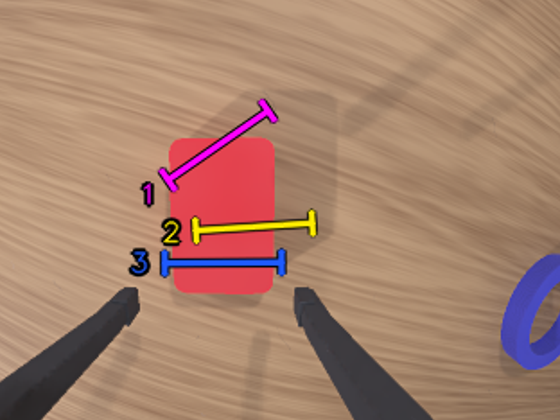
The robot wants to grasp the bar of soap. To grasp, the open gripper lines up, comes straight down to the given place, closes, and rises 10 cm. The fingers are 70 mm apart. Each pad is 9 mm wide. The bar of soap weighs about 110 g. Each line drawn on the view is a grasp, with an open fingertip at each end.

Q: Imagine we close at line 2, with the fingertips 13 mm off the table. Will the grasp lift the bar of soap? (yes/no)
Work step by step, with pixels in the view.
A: Open fingertips: (195, 230) and (312, 223)
Way in: a finger hits the bar of soap at (180, 226).
Answer: no
